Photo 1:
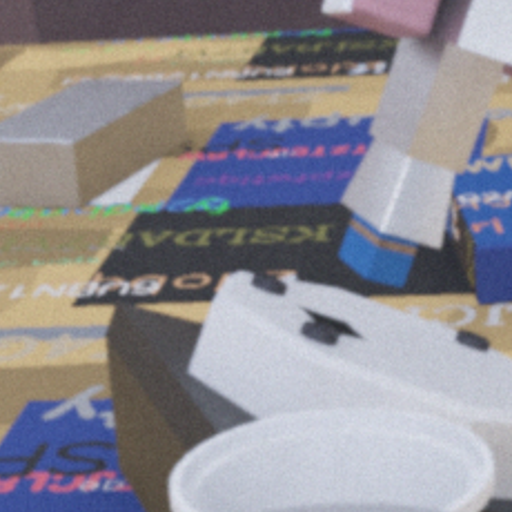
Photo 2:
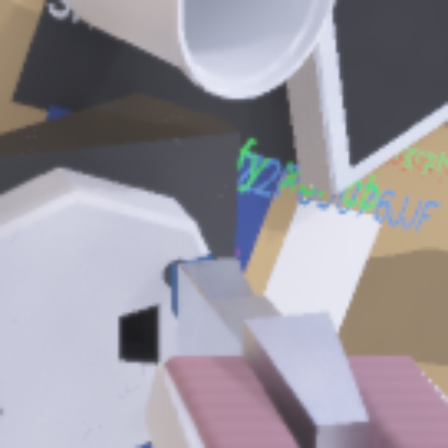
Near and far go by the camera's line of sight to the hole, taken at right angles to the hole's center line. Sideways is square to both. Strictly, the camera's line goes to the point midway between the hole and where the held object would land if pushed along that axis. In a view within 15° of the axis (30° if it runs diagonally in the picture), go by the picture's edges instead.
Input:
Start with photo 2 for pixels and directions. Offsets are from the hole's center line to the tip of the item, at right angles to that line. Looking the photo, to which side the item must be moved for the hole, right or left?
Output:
Left
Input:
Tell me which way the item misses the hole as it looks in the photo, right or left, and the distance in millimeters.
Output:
Right, 11.2 millimeters
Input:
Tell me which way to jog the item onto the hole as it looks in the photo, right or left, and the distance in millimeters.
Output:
Left, 11.2 millimeters
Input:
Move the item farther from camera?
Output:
Yes
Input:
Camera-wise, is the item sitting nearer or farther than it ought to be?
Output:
nearer
